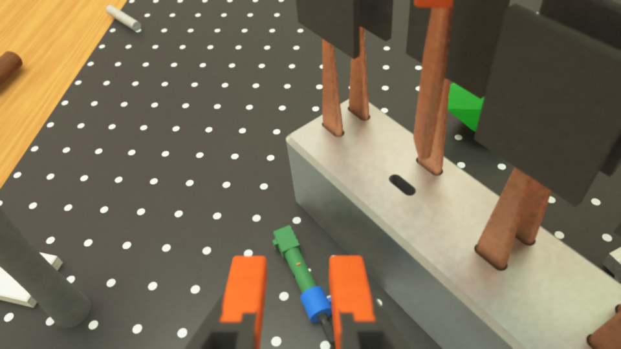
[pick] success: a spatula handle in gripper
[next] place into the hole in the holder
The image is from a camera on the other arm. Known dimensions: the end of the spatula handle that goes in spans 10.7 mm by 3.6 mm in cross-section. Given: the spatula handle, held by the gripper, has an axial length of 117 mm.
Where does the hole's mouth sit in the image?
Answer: [402, 184]
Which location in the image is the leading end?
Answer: [420, 153]
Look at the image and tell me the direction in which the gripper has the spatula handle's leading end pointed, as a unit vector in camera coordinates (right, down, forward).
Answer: [0.09, 0.58, 0.81]
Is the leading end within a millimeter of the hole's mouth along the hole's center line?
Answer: No
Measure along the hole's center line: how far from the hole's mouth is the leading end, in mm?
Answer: 21 mm
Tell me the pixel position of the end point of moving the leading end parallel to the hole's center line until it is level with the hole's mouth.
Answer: [415, 193]
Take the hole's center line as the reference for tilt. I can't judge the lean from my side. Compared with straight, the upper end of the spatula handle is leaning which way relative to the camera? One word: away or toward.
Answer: toward
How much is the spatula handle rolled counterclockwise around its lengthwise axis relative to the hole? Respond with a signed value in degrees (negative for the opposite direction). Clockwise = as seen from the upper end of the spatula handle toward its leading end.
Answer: -30
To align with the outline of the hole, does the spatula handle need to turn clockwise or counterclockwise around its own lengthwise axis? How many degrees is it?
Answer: Counterclockwise, 30°
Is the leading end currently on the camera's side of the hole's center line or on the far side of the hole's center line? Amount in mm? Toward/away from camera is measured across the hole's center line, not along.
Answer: Camera's side, 3 mm
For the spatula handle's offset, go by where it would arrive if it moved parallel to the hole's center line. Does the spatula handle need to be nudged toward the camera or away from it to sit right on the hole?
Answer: Away from it
